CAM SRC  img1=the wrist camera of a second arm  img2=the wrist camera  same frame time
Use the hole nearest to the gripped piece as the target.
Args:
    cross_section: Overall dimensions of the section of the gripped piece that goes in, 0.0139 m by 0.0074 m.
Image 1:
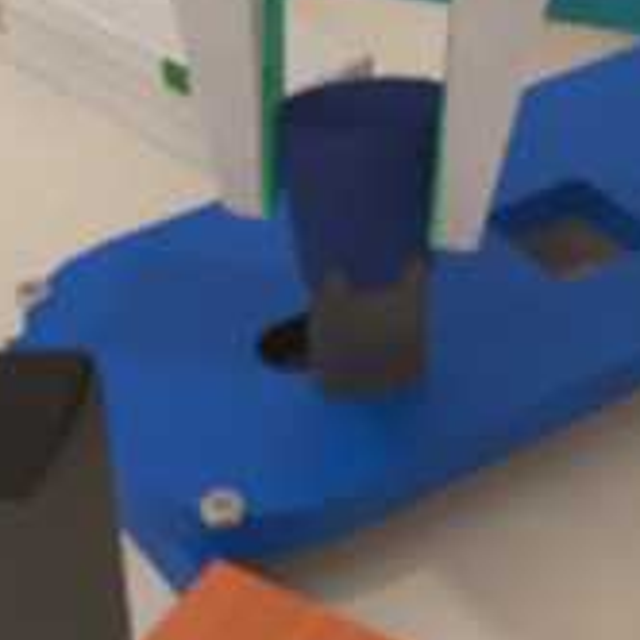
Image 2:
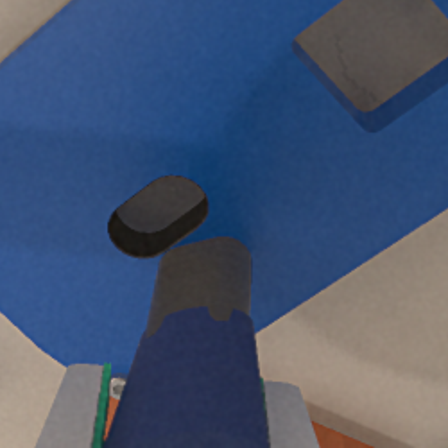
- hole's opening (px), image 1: (319,335)
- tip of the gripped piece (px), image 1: (369,376)
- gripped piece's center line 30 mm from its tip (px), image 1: (366,160)
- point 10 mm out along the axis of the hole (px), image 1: (319,269)
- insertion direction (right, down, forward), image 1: [-0.04, 0.80, 0.60]
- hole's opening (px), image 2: (157,217)
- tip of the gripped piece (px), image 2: (204,262)
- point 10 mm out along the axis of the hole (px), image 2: (150,259)
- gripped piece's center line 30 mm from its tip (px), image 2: (185,421)
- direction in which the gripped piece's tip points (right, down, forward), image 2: [0.14, -0.33, 0.93]
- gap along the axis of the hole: 0.3 mm
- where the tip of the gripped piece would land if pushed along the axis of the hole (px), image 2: (205,261)
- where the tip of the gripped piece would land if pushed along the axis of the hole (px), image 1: (369,378)
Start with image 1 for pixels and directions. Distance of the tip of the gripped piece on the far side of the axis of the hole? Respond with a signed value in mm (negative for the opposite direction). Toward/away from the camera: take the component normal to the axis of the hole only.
-7.6
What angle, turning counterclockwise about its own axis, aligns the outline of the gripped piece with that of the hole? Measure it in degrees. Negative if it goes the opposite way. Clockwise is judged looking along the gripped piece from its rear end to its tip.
22
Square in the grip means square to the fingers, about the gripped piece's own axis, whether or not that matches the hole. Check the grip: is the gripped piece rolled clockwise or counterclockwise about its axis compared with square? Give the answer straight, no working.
counterclockwise
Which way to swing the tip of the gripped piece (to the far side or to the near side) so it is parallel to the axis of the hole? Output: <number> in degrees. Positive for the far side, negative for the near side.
0
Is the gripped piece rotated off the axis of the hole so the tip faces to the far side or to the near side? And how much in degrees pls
0°
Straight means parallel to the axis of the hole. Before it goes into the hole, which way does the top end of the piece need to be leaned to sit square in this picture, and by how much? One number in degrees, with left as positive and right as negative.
-2°
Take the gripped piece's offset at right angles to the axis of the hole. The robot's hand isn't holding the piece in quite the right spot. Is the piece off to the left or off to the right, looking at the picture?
It's off to the right.
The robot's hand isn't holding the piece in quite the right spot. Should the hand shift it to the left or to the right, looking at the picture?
It should shift it to the left.
